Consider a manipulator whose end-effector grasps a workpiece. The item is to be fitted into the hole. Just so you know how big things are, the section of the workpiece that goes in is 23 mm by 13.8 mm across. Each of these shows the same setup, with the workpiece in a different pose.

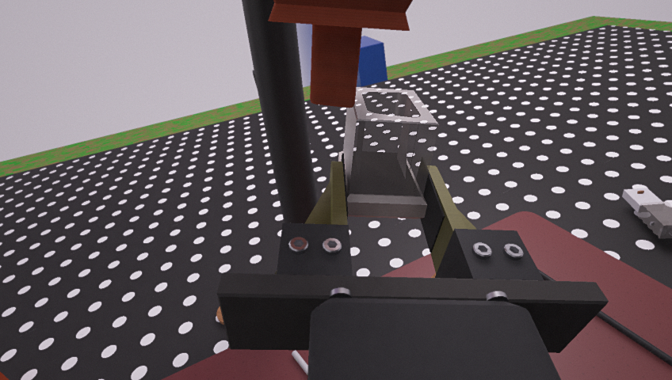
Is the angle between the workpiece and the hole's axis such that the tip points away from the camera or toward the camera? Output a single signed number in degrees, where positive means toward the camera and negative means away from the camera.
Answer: 0
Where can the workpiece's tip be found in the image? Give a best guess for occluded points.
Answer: (331, 96)
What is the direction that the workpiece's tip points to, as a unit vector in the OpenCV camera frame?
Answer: [-0.07, 0.85, 0.52]

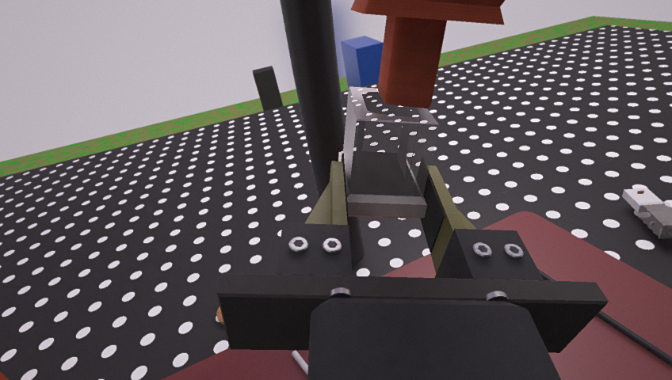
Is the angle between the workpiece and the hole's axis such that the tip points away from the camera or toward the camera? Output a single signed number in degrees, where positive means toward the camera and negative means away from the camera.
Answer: 4
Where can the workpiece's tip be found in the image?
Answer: (401, 98)
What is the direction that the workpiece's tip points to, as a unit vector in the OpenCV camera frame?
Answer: [-0.07, 0.89, 0.45]
